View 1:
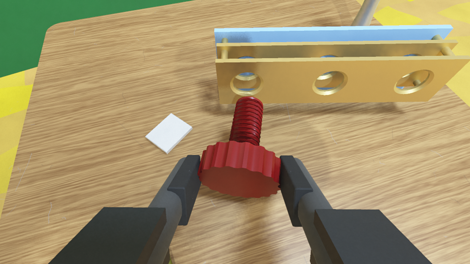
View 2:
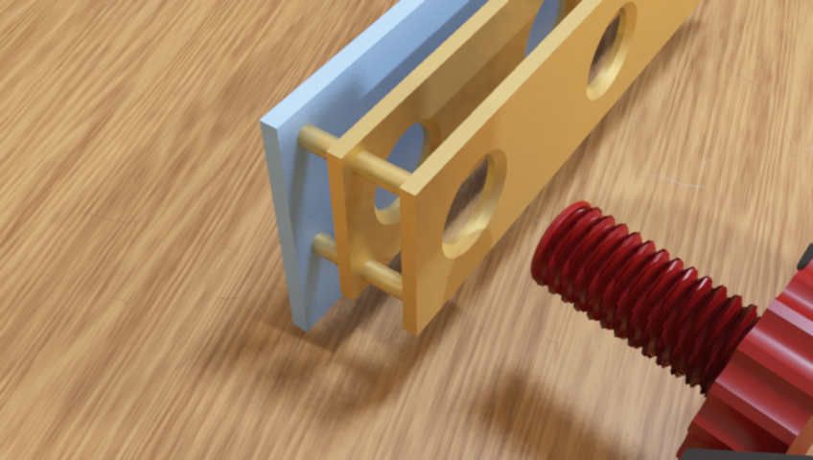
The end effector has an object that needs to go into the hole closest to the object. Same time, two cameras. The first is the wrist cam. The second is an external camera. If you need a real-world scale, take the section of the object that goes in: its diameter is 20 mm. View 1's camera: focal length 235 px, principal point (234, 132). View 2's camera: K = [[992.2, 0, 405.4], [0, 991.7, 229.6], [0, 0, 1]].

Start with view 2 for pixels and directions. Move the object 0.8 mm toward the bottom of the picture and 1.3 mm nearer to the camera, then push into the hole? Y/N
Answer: No. Tilt the object's back end 7 degrees toward the top of the picture and 5 degrees further from the camera, pivoting on its tip. Then make that move, and slide it straight in.
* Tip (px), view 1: (249, 104)
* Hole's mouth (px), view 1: (246, 84)
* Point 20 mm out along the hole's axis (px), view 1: (247, 105)
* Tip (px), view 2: (558, 240)
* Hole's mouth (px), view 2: (475, 204)
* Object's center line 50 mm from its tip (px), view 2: (780, 383)
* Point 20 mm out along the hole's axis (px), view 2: (559, 245)
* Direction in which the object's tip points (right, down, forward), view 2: [-0.72, -0.51, 0.47]
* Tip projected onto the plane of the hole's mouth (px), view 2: (479, 201)
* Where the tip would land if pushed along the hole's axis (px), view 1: (248, 85)
